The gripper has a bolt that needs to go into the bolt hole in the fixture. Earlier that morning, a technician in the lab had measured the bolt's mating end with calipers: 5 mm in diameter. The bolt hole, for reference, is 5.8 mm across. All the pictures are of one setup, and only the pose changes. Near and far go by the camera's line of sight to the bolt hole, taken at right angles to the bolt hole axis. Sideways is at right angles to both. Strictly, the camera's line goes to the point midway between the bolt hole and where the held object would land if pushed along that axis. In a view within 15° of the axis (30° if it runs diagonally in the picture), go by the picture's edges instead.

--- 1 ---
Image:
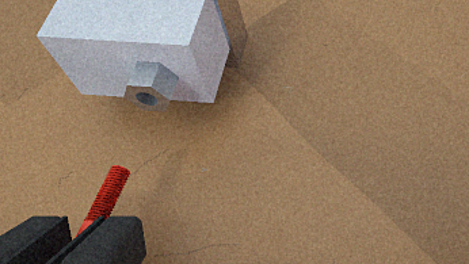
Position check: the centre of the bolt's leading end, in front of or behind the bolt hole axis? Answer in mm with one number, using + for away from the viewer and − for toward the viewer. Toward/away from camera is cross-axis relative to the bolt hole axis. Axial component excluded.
6.7
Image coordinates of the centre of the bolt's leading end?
(121, 169)
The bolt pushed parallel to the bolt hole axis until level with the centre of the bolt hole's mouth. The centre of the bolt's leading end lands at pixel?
(143, 111)
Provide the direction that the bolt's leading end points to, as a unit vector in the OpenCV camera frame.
[0.17, -0.84, 0.52]

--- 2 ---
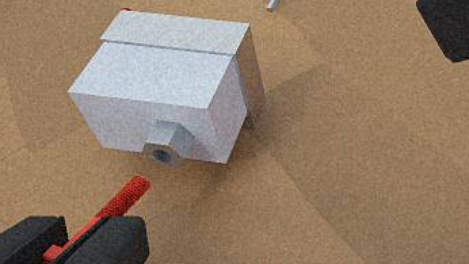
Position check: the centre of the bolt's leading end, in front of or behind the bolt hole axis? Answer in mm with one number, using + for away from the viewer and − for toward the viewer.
-0.3
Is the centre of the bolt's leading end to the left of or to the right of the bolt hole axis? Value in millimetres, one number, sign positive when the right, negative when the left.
-1.5
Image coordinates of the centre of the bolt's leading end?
(142, 181)
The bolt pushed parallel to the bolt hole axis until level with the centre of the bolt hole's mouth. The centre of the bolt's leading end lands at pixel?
(157, 153)
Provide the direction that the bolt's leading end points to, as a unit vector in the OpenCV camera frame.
[0.34, -0.62, 0.71]

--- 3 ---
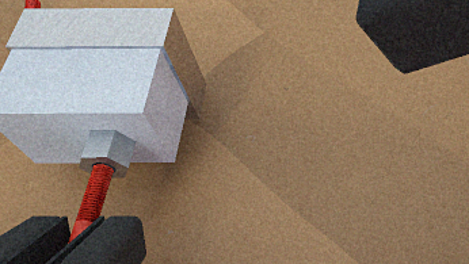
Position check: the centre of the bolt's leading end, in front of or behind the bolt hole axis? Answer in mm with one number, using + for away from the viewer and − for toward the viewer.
-0.1
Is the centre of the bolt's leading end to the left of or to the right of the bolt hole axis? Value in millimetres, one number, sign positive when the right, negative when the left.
0.0
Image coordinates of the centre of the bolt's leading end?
(103, 168)
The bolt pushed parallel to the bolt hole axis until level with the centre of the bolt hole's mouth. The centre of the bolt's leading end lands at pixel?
(103, 168)
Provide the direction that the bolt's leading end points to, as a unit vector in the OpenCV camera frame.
[0.00, -0.85, 0.53]

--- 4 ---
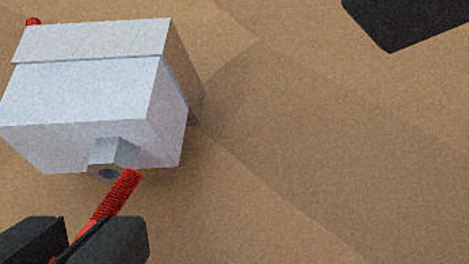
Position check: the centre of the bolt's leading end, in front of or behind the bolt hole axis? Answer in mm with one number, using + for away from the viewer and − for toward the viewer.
-7.9
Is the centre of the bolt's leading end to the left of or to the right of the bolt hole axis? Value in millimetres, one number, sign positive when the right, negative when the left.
5.5
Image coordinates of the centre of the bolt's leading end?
(134, 172)
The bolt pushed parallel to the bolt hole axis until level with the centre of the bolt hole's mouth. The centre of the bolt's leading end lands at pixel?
(136, 164)
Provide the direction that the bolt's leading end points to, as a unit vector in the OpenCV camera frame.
[0.33, -0.79, 0.52]

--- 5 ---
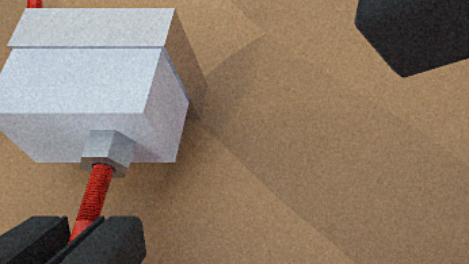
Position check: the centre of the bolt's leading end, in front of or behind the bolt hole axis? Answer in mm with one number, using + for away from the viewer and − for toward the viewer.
0.0
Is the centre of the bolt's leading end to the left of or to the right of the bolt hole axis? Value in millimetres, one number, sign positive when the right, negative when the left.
0.0
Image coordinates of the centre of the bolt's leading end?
(103, 168)
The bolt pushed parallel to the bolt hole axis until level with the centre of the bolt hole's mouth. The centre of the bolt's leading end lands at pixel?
(103, 168)
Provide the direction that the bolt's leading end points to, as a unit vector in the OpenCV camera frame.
[0.00, -0.85, 0.53]

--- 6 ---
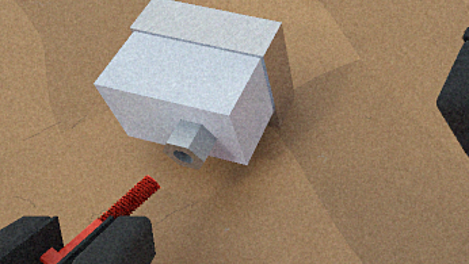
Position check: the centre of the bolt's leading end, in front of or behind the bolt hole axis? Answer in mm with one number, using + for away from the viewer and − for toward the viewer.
-2.4
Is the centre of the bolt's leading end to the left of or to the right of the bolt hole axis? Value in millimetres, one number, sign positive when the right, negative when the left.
-3.3
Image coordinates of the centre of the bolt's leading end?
(153, 181)
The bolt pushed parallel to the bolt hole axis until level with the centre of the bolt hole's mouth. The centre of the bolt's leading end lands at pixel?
(173, 147)
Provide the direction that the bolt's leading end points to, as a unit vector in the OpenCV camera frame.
[0.56, -0.65, 0.51]

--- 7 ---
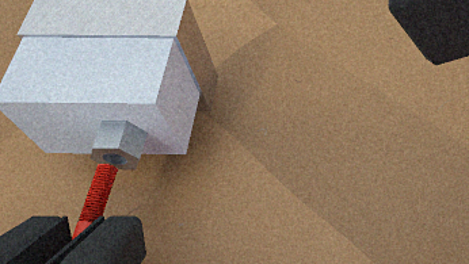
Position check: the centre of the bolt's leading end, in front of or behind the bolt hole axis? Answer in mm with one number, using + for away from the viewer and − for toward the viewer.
2.8
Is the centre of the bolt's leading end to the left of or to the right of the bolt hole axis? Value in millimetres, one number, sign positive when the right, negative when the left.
-0.9
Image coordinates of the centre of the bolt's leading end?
(107, 167)
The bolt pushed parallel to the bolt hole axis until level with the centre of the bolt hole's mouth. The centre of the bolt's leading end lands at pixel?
(109, 162)
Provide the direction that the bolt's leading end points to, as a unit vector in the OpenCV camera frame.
[0.05, -0.87, 0.49]

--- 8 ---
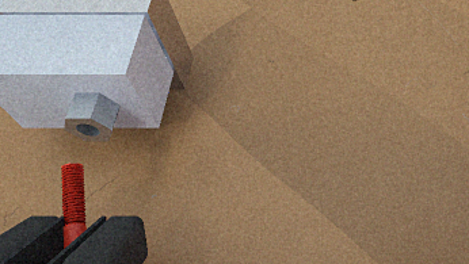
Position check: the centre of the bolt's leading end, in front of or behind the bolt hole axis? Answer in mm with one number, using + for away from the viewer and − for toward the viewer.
-1.5
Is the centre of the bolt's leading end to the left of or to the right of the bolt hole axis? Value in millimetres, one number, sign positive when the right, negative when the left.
-0.6
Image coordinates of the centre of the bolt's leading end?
(72, 166)
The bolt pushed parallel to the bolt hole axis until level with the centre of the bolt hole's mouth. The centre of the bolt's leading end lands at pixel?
(86, 126)
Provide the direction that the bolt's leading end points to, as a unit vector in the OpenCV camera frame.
[-0.22, -0.92, 0.31]
